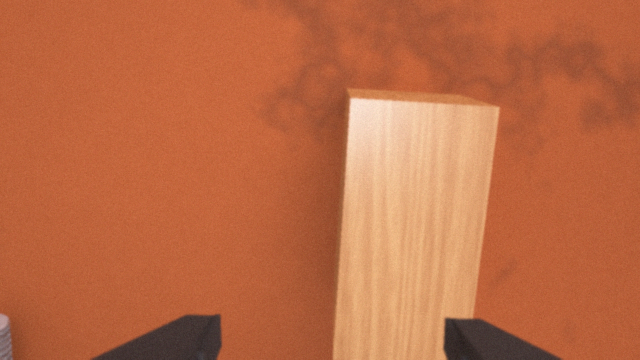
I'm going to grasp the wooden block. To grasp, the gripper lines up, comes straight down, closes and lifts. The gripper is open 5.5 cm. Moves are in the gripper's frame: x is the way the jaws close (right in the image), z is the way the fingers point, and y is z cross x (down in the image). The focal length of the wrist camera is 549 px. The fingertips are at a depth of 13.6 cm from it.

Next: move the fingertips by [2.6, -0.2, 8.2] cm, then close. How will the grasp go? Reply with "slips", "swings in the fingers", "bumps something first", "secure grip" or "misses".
secure grip

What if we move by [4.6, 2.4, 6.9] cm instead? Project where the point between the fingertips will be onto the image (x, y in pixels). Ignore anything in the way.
[455, 301]

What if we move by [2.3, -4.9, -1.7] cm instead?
[450, 147]
